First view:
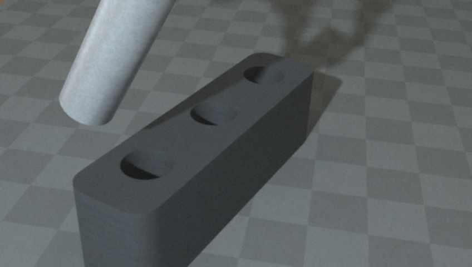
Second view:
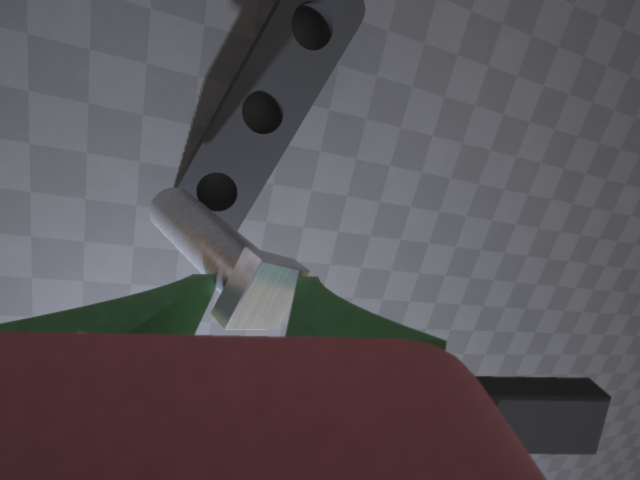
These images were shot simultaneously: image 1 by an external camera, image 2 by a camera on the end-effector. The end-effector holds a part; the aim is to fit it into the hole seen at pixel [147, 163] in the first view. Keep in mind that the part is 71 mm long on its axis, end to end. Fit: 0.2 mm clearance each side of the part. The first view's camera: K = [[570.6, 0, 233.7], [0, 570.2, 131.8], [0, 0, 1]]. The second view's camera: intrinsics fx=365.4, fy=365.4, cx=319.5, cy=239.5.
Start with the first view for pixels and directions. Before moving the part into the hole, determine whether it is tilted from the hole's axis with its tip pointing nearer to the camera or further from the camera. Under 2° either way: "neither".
Further
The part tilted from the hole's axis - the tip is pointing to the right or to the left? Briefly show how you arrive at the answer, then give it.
Tip at [85, 108]
30 mm back along its center line: [117, 44]
If it were straight, that would be at [75, 24]
The difference has a component of 39.9 px to the right
At about 3.3 px/mm, that's 39.9 / 3.3 = 12.1 mm
Its tail end leans asin(12.1 / 30) = 24° that way, so its tip points to the left
So: Left
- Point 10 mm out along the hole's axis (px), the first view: [146, 140]
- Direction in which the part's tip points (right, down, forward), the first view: [-0.48, 0.64, 0.60]
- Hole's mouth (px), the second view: [217, 192]
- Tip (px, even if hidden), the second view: [170, 206]
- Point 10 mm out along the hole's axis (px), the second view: [218, 197]
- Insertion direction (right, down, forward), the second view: [-0.28, -0.35, 0.89]
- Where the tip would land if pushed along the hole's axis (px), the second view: [174, 193]
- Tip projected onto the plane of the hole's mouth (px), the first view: [92, 162]
